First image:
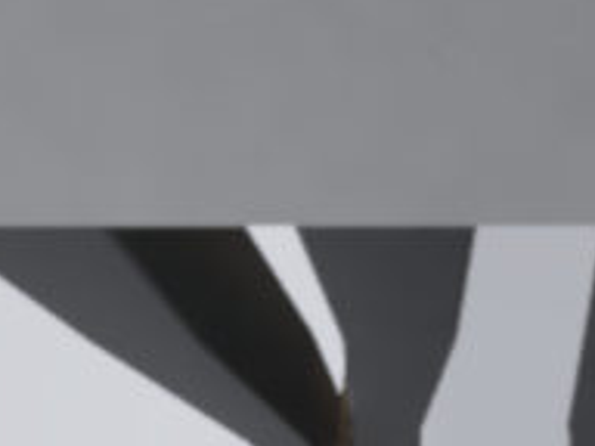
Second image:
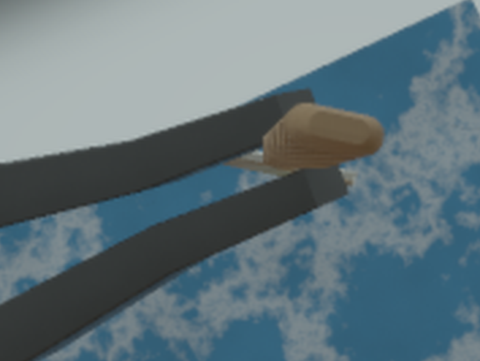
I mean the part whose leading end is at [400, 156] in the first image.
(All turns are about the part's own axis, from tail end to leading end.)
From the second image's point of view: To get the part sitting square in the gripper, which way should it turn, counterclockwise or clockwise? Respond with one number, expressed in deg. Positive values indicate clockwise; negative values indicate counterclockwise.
-32
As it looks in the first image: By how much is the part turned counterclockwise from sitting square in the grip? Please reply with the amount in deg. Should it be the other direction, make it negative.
+32
